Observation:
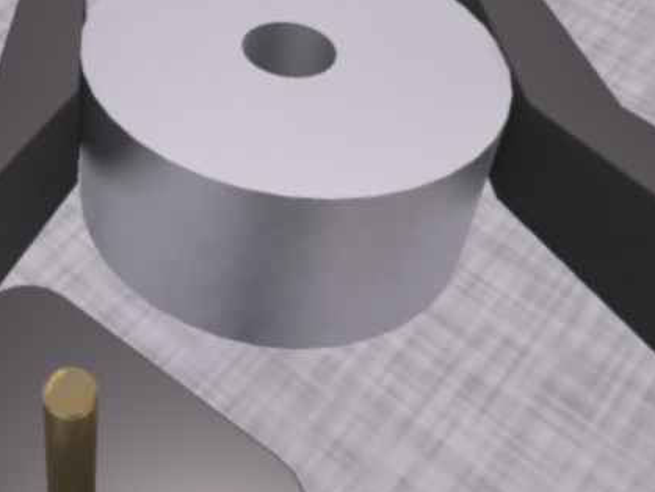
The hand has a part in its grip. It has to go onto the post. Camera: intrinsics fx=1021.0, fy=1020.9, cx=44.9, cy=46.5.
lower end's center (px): (265, 195)
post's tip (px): (70, 391)
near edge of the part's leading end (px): (266, 348)
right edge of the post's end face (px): (94, 394)
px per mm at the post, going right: 7.2
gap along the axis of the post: 46.3 mm
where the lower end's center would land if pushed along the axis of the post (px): (222, 398)
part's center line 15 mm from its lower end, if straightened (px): (286, 101)
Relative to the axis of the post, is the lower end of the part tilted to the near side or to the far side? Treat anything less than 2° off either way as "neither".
near side
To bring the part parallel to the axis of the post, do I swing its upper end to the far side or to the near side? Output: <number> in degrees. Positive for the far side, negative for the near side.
-8
